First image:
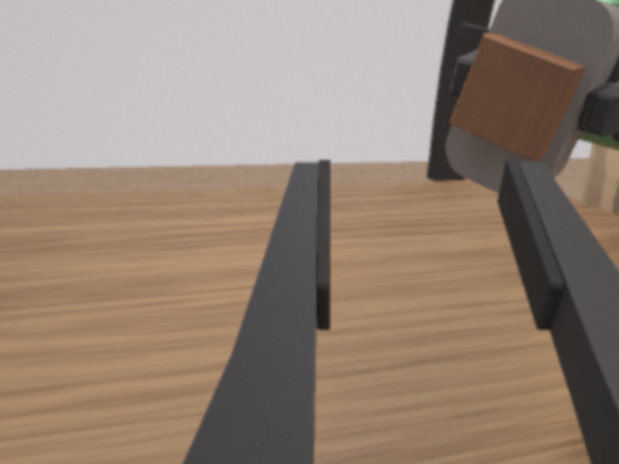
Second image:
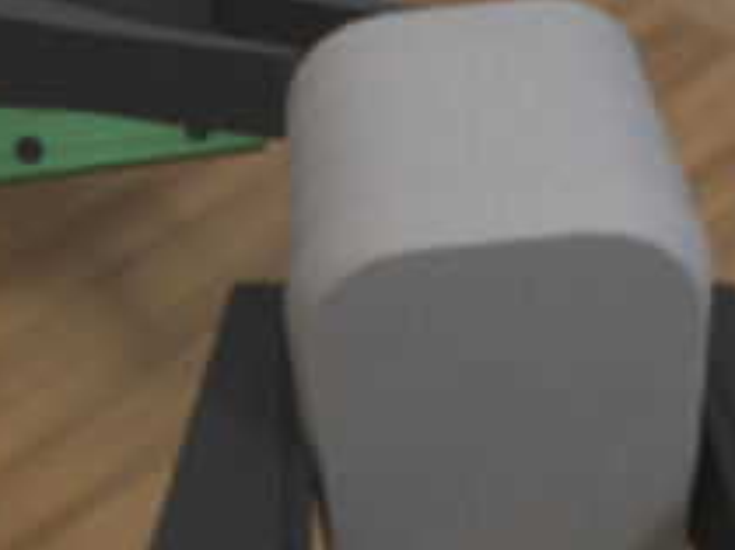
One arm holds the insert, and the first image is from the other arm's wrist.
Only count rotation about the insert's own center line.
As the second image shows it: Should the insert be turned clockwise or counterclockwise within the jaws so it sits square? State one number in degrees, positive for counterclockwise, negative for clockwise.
-7

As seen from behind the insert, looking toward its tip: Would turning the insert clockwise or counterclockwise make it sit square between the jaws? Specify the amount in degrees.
Clockwise, 7 deg

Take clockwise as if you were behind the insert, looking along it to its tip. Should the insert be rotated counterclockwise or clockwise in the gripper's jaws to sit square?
Clockwise
